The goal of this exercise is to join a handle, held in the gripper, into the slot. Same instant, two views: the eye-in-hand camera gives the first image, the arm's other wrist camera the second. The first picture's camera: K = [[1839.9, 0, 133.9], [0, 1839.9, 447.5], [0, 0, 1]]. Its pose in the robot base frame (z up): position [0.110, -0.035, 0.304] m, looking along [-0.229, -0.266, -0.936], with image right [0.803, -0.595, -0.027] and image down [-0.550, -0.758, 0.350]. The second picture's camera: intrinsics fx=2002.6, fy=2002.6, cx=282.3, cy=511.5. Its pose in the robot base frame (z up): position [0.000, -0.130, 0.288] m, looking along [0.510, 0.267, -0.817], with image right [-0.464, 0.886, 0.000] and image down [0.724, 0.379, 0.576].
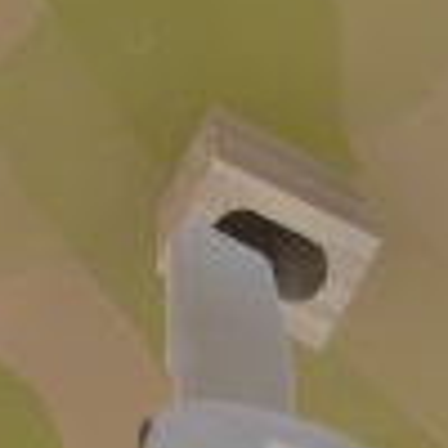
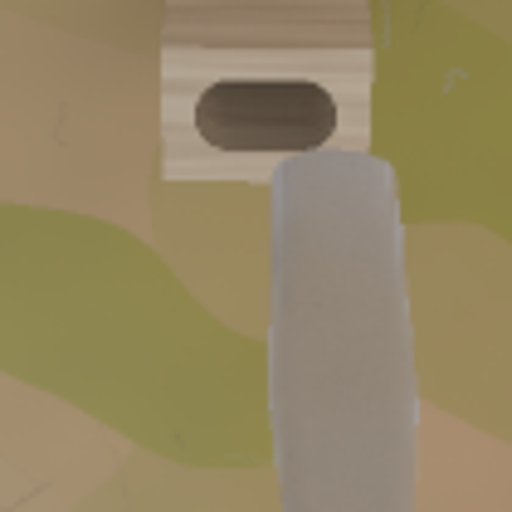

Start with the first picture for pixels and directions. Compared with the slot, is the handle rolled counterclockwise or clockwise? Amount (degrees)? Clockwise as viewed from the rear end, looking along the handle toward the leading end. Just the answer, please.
1 degree clockwise
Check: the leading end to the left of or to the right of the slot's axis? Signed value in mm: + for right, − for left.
-6
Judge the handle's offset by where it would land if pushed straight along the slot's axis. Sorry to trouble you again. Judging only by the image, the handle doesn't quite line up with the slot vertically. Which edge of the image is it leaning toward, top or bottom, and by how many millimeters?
Top, 3 mm
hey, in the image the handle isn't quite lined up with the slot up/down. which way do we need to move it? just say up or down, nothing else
down
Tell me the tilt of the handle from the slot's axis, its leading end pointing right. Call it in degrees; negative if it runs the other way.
0
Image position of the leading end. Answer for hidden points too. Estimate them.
[218, 252]
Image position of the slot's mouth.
[268, 256]
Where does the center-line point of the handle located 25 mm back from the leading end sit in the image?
[224, 308]
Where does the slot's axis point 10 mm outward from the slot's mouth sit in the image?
[271, 277]
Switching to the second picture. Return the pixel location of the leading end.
[333, 165]
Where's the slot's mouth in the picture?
[266, 116]
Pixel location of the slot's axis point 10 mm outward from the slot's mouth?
[265, 154]
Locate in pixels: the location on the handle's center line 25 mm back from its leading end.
[338, 279]
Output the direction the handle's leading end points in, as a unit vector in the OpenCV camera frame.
[0.00, -0.59, 0.81]
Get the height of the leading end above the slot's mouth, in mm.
12
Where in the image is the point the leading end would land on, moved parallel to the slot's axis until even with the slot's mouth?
[331, 119]
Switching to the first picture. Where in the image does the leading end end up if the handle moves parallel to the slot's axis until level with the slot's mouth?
[217, 228]
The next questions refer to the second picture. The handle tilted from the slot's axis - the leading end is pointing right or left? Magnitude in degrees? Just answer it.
0 degrees
